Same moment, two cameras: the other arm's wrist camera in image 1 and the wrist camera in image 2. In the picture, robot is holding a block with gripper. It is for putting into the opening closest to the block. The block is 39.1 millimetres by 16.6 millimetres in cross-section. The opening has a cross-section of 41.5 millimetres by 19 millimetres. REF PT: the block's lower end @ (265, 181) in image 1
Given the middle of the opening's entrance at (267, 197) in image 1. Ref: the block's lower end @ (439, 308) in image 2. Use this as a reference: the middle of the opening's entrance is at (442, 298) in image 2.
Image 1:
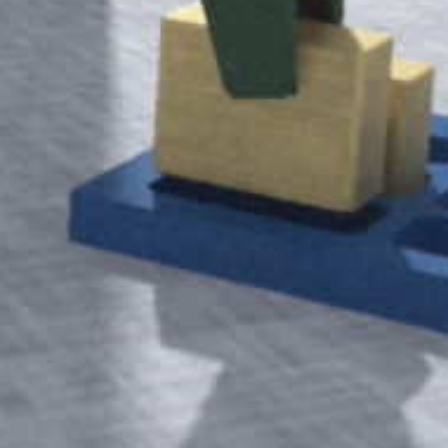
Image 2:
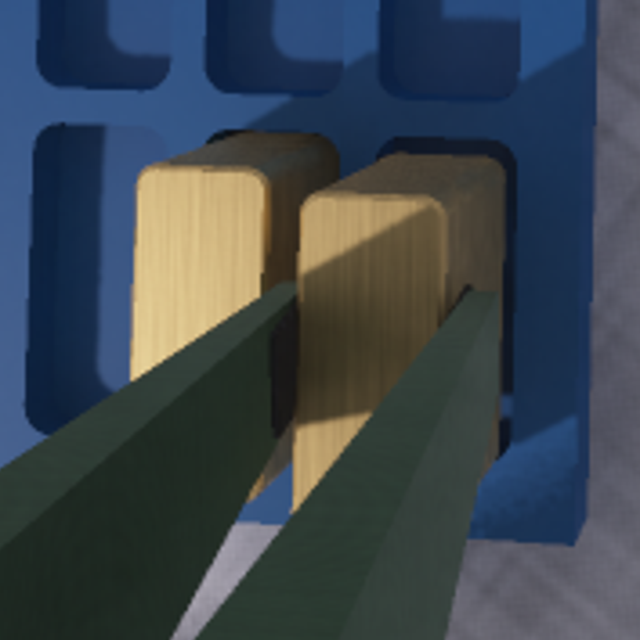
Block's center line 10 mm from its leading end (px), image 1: (269, 127)
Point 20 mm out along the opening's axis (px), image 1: (275, 89)
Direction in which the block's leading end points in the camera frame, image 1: [-0.06, 0.98, 0.17]
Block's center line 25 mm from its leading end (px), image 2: (377, 365)
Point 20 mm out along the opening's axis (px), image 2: (395, 341)
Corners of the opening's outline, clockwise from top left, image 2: (375, 134), (518, 140), (510, 465), (367, 456)
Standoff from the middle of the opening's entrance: 3 mm
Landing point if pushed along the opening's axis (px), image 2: (446, 302)
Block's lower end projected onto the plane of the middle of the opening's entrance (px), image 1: (264, 197)
